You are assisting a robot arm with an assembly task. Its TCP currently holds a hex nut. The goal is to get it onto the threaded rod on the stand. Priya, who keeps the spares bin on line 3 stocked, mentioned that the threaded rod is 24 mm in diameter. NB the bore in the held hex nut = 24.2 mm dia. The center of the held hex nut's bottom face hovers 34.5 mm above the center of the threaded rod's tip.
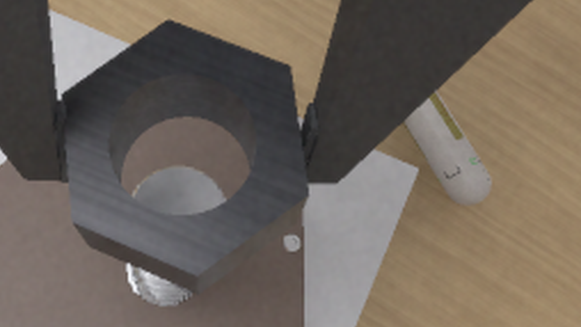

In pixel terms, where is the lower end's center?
(185, 178)
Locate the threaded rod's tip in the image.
(178, 213)
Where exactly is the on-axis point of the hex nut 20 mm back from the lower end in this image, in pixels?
(182, 144)
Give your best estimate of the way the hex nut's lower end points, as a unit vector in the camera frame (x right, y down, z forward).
[0.08, 0.19, 0.98]
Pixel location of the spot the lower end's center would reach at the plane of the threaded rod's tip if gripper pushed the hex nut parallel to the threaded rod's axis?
(175, 220)
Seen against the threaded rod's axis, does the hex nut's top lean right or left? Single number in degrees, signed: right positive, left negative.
-5.4
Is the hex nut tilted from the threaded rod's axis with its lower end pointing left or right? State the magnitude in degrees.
Right, 5.4 deg
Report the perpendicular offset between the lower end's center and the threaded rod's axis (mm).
2 mm
